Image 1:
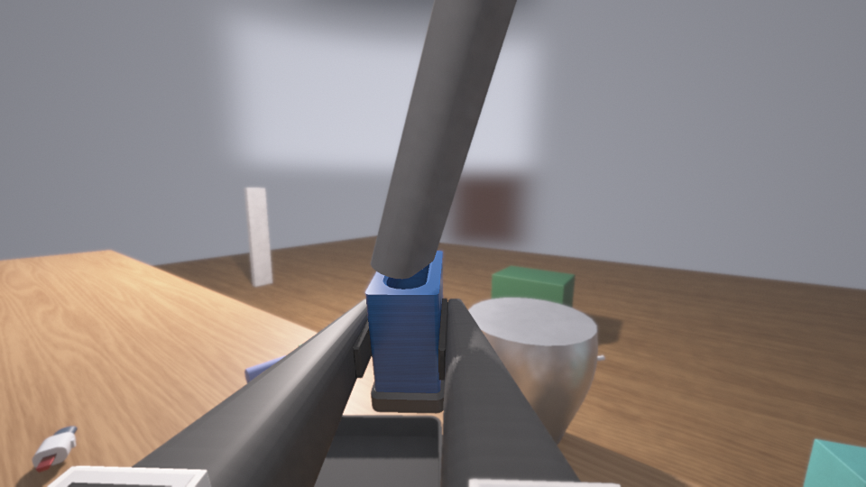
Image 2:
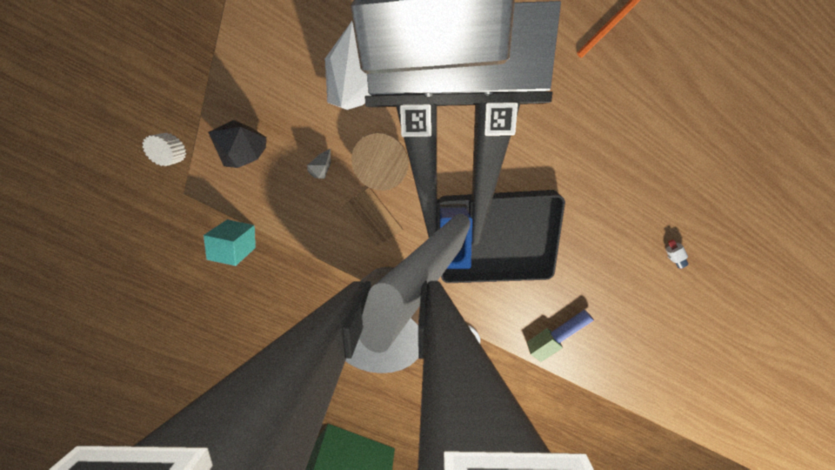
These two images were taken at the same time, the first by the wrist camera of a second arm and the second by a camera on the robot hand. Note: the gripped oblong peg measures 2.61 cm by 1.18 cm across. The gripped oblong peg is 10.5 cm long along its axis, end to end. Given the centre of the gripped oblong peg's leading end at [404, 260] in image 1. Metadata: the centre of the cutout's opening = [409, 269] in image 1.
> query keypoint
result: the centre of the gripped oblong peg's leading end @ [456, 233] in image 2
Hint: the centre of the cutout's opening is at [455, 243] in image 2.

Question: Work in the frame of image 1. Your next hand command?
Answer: Swing the gripped oblong peg's tail end 17 deg to the left and 3 deg further from the camera, pivoting on its leading end. Roll it 19 deg anticlockwise, as seen from its tail end. Shift the gripped oblong peg 0.0013 m to the right and 0.0088 m further from the camera. Then guide it straight in.
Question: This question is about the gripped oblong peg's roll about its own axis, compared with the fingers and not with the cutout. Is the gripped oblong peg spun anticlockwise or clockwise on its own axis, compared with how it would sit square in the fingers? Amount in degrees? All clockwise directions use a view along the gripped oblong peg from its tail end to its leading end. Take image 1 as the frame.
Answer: 19 deg clockwise
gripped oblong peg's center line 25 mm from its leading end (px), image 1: [429, 175]
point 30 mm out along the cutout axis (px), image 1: [405, 173]
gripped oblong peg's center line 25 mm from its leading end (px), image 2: [446, 245]
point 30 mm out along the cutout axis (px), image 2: [459, 260]
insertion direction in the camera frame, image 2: [0.03, -0.29, 0.96]
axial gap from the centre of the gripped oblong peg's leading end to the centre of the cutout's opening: 0.0066 m
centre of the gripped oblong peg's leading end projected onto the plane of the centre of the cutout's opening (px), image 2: [455, 230]
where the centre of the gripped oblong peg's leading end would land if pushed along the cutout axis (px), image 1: [406, 281]
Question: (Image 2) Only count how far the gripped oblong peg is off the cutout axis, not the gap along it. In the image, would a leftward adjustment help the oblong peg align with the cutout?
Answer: Yes
